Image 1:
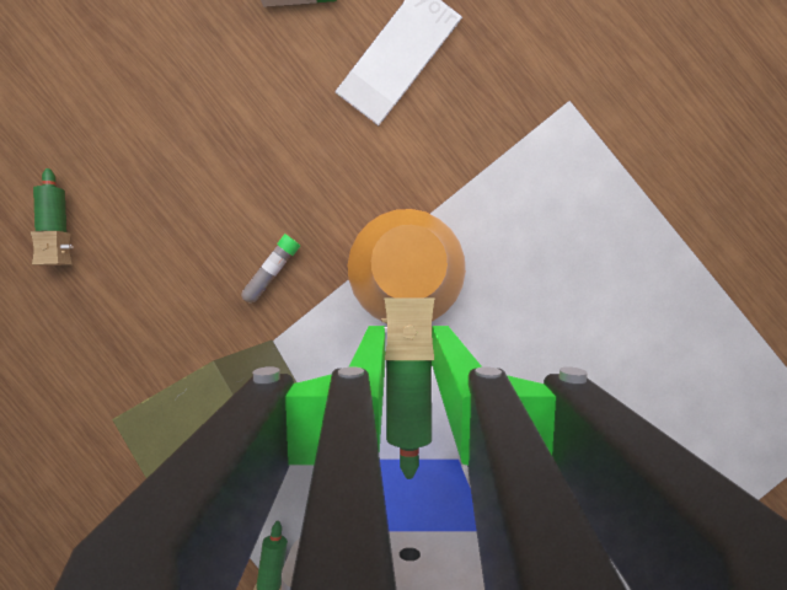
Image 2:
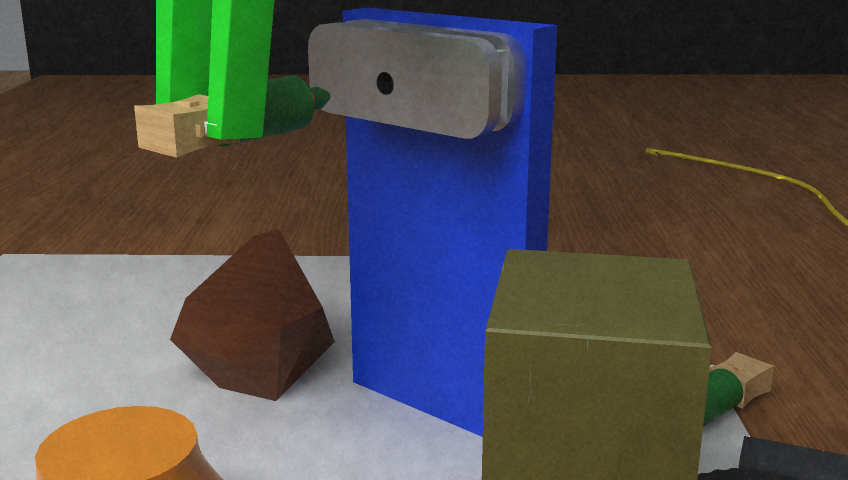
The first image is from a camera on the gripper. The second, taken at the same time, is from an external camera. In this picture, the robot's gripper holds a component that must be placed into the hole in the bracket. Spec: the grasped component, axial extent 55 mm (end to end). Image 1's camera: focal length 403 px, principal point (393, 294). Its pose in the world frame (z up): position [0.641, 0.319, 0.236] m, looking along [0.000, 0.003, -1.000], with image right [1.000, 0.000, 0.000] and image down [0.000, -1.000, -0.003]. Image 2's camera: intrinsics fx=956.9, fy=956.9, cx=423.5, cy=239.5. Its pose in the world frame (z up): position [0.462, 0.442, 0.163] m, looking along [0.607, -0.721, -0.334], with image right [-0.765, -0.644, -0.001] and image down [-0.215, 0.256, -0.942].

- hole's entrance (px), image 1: (409, 554)
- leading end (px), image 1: (409, 477)
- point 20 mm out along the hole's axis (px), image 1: (409, 488)
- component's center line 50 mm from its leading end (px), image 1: (408, 312)
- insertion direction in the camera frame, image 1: [0.00, 1.00, 0.00]
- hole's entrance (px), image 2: (385, 83)
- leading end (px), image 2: (327, 95)
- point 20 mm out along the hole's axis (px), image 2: (335, 93)
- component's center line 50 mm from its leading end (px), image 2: (171, 127)
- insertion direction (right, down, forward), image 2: [0.64, -0.26, 0.72]
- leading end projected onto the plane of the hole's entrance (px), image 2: (385, 83)
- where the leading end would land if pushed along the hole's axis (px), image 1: (409, 554)
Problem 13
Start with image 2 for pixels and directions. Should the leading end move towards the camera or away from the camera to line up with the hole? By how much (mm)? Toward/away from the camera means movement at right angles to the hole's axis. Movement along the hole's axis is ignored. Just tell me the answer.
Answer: away, 0.1 mm
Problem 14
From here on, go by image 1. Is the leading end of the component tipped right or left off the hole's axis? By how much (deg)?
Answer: 0°
